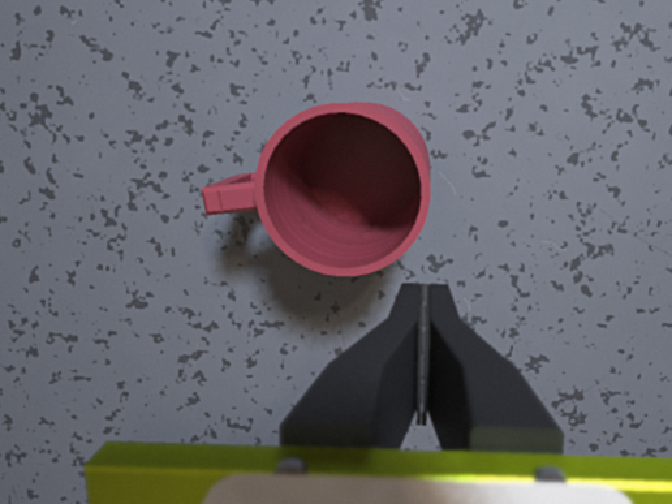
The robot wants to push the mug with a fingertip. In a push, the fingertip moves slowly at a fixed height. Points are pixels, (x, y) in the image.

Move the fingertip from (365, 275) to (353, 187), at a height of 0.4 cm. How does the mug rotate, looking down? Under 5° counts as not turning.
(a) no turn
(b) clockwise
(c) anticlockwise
a
